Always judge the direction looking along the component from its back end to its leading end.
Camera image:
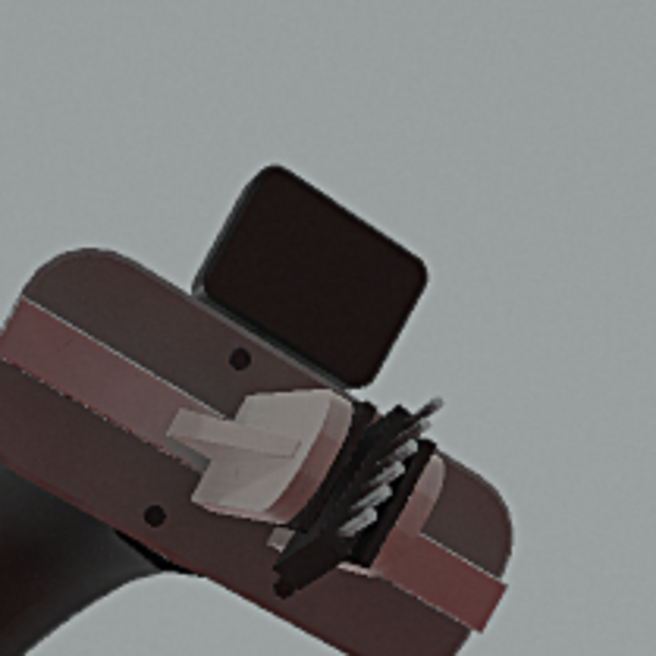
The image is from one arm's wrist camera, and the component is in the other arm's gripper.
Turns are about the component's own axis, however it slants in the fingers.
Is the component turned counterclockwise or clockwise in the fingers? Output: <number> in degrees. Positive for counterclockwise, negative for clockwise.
9.4

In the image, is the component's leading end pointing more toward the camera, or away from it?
Toward
